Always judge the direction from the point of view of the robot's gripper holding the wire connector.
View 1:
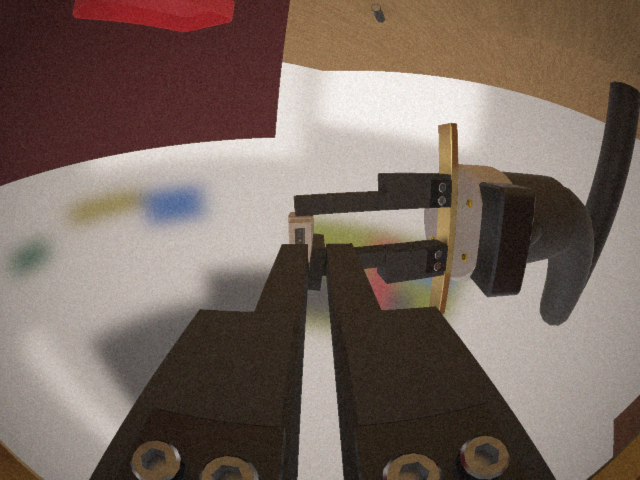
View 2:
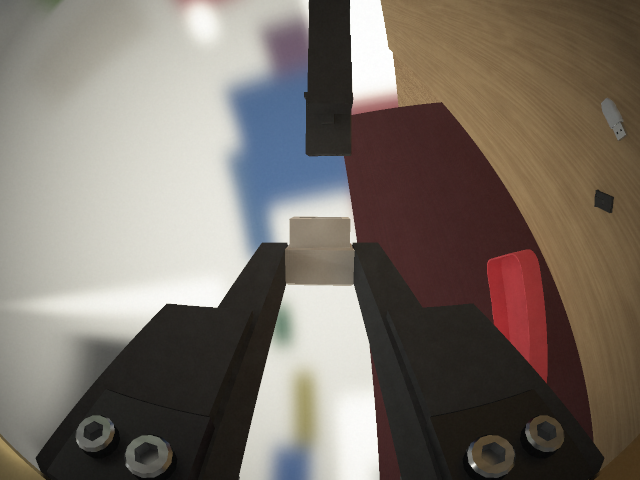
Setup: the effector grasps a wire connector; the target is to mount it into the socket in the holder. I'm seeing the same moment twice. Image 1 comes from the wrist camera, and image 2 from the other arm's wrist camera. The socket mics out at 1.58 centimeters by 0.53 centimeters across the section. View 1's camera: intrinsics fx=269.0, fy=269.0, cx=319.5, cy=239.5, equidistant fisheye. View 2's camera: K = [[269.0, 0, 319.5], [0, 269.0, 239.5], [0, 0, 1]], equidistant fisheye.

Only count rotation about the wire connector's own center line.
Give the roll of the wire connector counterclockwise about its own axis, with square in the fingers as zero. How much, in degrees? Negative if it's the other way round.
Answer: -8.2
